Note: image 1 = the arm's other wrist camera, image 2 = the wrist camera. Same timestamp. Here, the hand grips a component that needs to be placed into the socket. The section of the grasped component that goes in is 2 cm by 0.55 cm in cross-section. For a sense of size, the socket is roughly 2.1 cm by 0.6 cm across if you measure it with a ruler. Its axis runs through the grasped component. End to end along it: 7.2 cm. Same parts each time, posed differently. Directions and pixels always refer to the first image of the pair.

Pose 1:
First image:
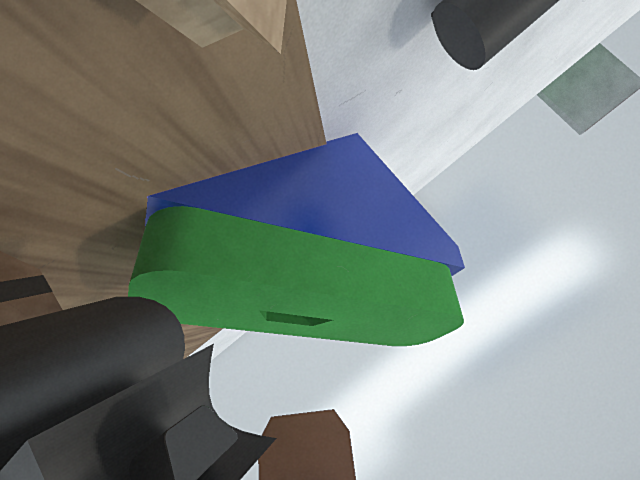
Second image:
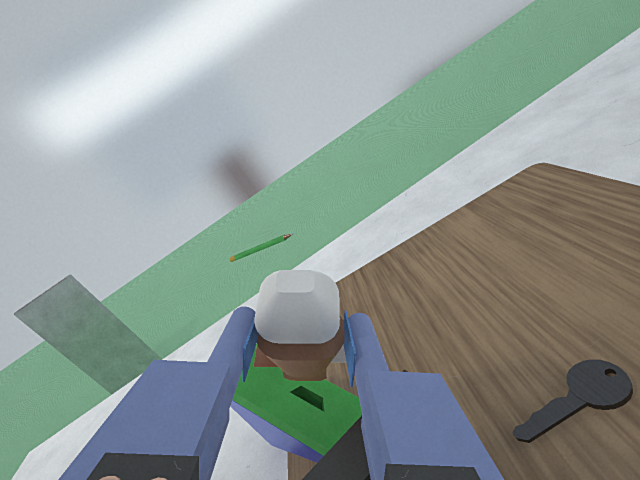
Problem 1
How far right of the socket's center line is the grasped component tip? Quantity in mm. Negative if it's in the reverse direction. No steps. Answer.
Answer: 2.0
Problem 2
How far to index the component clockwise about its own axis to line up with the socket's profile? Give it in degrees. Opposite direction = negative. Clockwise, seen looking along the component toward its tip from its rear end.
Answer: 27
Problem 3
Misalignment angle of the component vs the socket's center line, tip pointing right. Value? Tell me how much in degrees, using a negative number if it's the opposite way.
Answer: -3
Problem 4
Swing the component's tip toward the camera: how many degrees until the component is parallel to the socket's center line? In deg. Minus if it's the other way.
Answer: -1
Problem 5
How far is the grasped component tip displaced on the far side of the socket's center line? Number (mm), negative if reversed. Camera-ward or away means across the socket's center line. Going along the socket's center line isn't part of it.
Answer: 0.7
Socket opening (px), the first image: (294, 319)

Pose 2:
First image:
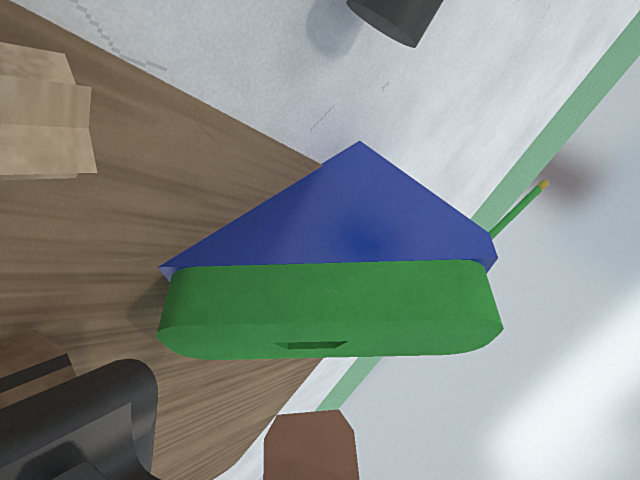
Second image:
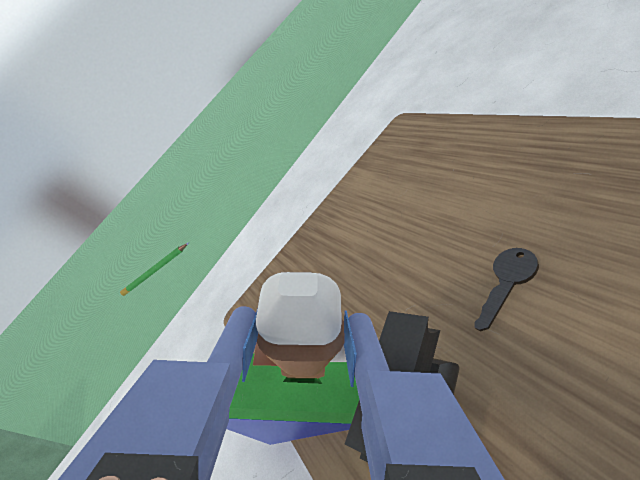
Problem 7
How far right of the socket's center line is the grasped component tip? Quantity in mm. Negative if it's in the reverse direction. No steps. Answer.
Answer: -0.5
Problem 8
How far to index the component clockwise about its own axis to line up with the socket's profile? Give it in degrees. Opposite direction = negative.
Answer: 0
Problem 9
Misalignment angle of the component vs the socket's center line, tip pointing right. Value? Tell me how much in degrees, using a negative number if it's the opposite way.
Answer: -4
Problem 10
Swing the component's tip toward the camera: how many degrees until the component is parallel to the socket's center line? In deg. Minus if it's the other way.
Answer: 0
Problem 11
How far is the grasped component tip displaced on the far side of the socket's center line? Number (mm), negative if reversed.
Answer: -5.7
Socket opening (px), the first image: (310, 345)

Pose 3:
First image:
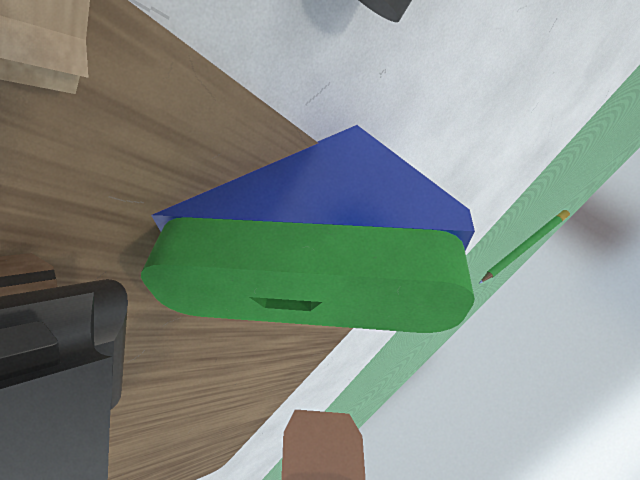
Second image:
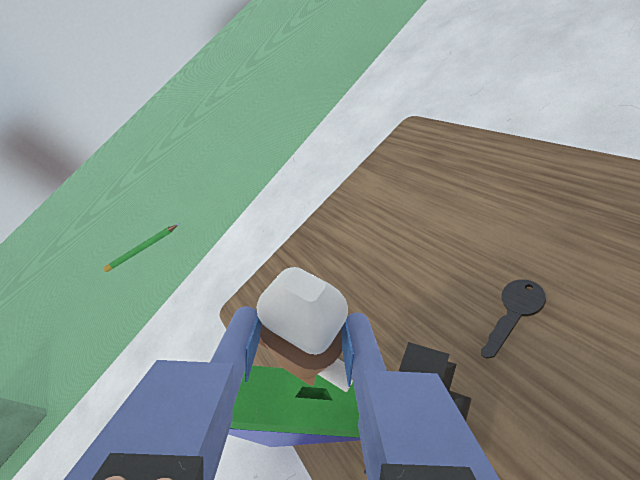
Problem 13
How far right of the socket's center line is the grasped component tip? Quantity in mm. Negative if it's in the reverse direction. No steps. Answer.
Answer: 12.0
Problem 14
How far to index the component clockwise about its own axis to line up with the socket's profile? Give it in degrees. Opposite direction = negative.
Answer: -30
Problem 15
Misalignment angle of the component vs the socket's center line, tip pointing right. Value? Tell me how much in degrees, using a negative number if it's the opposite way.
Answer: -6
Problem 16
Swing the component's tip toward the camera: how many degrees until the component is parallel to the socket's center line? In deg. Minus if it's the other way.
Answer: -3
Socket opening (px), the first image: (286, 304)

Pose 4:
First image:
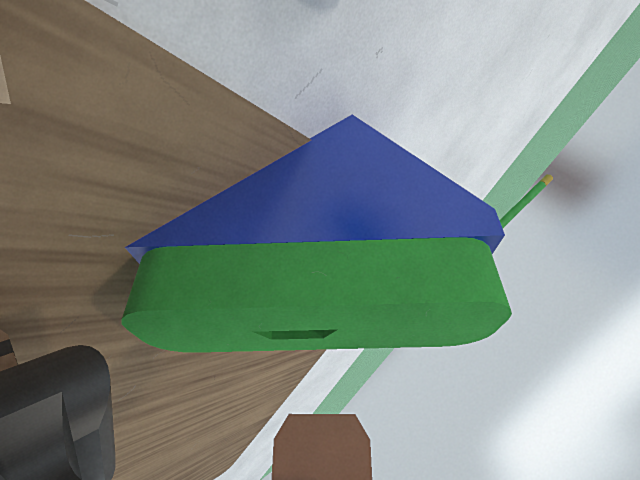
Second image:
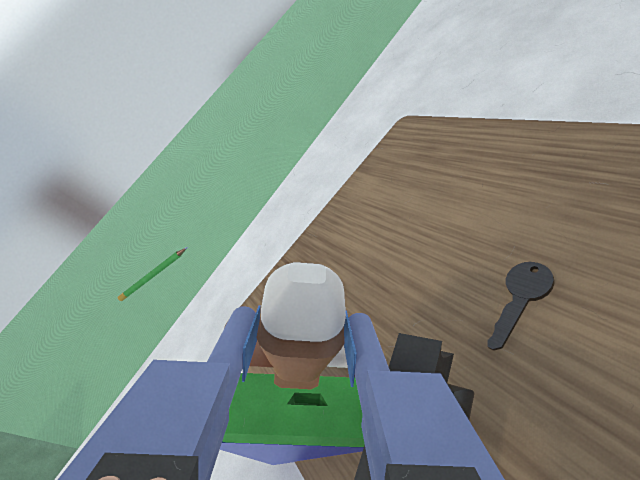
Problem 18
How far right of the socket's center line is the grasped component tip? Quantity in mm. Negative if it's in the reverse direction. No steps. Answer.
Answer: 6.2
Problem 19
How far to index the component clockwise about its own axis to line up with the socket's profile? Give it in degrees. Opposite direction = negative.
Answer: 0
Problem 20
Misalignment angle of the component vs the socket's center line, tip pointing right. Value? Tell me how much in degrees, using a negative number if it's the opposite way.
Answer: 1
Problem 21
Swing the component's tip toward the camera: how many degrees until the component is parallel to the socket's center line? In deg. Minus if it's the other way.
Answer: -9
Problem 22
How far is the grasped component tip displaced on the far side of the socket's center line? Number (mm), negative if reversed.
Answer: -0.2
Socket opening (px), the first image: (296, 334)
